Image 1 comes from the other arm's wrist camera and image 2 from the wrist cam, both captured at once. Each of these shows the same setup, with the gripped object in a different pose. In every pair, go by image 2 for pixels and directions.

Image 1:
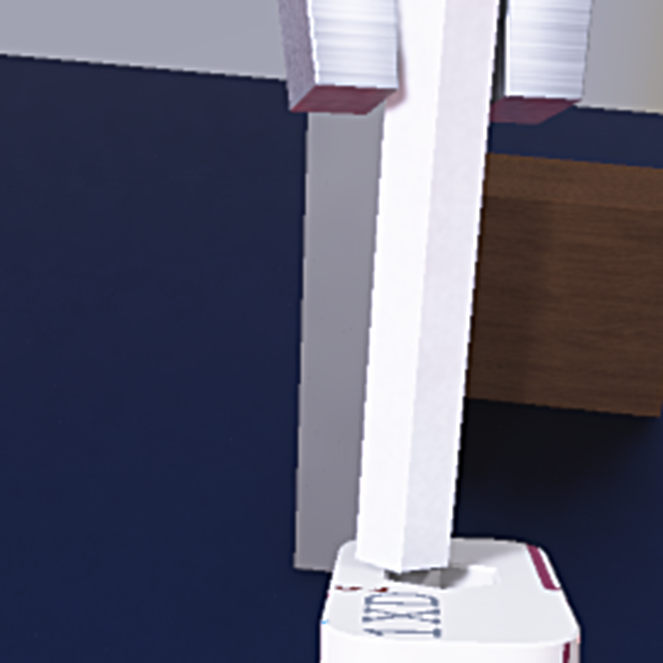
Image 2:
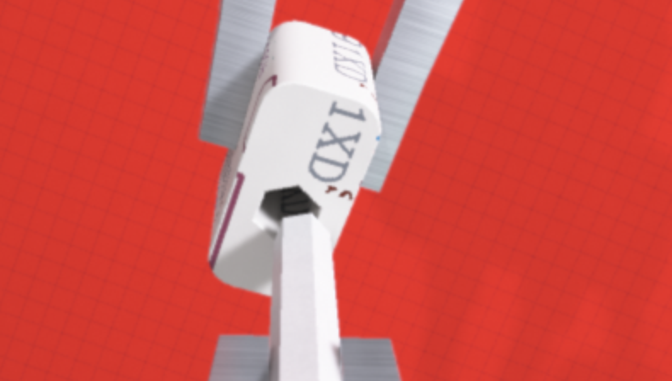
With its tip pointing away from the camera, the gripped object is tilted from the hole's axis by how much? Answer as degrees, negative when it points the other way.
9.0

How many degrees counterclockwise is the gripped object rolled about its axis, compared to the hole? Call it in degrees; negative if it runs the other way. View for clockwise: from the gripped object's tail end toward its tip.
-1.7

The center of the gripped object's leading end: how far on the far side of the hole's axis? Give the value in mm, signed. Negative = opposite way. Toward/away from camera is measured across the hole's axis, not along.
3.6

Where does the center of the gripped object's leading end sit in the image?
(301, 237)

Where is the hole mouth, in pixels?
(287, 214)

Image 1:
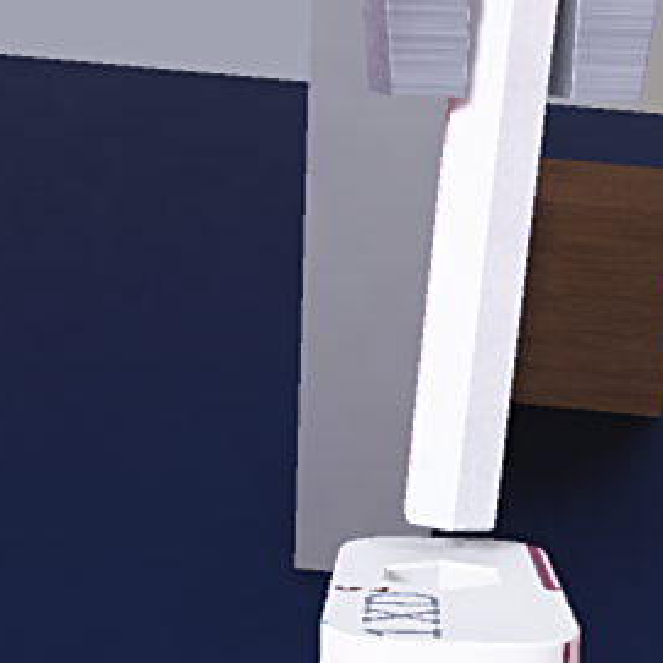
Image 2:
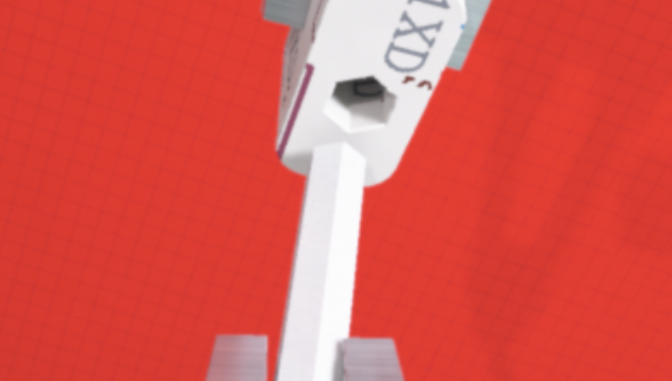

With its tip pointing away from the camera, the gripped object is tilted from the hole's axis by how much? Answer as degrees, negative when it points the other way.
1.4

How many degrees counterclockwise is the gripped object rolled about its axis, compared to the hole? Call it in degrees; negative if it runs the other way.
3.2

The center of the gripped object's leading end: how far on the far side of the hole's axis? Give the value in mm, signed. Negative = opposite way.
8.3

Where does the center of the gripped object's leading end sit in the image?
(336, 162)

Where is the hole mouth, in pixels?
(360, 104)

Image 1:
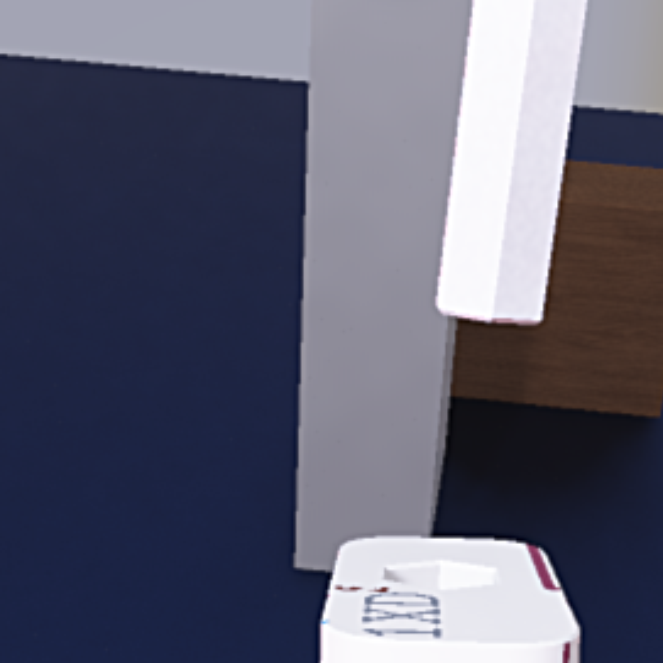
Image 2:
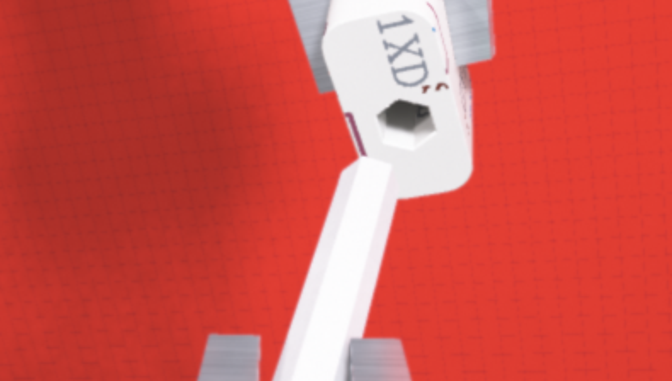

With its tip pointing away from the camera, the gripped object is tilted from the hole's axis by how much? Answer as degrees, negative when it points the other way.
1.4

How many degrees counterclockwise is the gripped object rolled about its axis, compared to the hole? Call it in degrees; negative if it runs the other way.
1.0

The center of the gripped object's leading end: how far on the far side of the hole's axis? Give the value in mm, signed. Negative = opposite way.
-5.0

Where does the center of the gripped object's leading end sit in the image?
(371, 178)

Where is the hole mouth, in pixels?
(405, 124)
